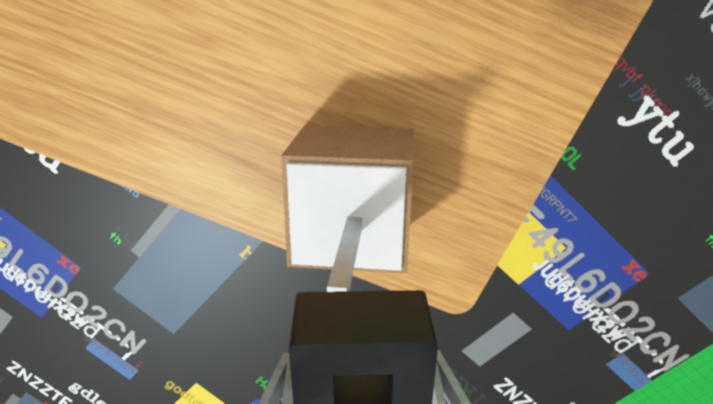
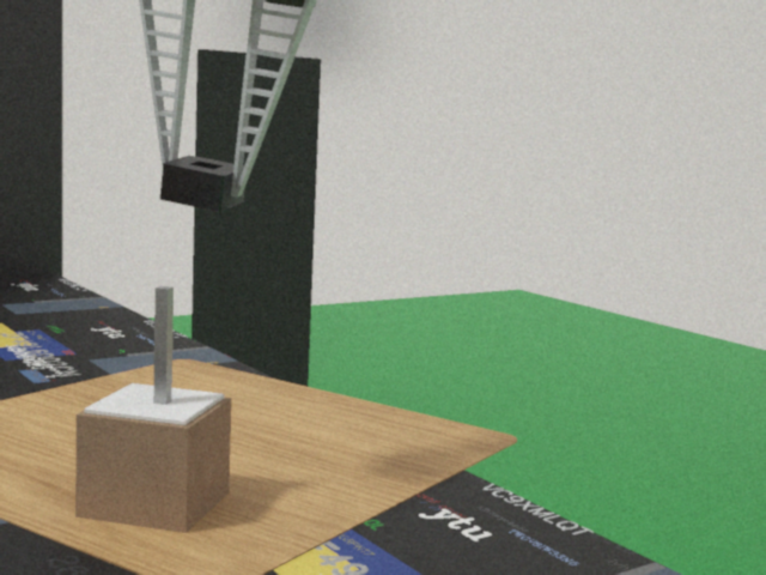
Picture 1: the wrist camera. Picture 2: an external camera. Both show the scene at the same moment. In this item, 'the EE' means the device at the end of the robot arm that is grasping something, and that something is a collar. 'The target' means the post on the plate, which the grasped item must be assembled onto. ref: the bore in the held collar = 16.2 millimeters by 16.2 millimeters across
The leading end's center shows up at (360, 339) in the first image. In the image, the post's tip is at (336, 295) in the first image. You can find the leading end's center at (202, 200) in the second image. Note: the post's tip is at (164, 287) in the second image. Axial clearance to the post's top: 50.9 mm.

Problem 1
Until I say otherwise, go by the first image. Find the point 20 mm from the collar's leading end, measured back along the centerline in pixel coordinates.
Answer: (362, 391)

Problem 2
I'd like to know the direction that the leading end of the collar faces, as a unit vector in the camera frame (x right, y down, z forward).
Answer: [-0.02, -0.48, 0.88]

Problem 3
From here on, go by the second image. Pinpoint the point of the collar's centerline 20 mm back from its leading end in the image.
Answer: (205, 167)

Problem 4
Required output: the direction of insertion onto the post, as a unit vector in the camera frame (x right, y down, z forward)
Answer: [-0.05, 0.99, 0.16]

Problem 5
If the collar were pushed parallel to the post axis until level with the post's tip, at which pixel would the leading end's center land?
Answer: (200, 284)

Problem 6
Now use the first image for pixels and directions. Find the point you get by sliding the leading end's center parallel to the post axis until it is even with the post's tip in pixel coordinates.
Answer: (372, 259)

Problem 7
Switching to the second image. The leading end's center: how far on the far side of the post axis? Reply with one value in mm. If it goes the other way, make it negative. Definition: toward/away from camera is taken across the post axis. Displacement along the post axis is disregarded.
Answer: +11.1

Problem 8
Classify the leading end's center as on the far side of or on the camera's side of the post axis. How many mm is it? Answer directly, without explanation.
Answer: far side, 11.1 mm

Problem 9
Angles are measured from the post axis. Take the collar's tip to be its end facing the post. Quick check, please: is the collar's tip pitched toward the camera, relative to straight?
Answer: No

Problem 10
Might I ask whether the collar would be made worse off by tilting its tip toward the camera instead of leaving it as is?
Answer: No

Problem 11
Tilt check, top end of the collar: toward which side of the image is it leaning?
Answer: Right

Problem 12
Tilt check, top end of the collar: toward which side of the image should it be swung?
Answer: Left

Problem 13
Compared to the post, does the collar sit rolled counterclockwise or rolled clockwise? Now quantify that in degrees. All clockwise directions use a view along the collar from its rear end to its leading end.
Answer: counterclockwise, 0.1°

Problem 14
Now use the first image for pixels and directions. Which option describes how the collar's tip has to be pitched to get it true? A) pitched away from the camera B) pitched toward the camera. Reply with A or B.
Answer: A

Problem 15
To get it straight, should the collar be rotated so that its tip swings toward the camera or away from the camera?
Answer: Away from the camera

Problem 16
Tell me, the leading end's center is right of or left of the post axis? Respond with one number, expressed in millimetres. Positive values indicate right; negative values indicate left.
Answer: +11.6

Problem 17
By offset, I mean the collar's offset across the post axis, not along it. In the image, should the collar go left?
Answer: Yes
